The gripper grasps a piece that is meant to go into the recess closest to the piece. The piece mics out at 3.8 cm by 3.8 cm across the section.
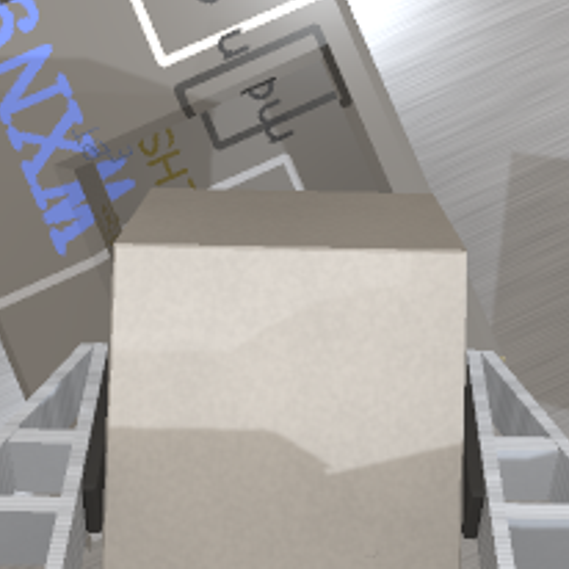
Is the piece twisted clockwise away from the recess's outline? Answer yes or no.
Yes

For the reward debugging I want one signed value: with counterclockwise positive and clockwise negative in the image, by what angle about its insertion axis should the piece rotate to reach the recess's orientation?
25°

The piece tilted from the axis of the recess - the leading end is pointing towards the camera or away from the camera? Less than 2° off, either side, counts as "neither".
neither

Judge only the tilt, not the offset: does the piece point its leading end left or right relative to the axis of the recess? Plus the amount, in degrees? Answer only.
0°

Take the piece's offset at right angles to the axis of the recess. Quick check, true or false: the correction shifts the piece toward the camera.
True

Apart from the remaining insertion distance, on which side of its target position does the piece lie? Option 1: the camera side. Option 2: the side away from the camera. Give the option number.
2

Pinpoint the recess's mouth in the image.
[251, 242]

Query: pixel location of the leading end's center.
[288, 333]

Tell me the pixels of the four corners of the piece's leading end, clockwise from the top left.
[152, 187], [433, 193], [426, 481], [141, 477]

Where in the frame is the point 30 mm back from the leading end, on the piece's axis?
[286, 425]

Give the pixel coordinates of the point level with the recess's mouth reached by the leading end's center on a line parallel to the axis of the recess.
[289, 302]

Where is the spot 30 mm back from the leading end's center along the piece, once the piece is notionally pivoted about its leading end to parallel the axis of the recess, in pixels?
[286, 425]
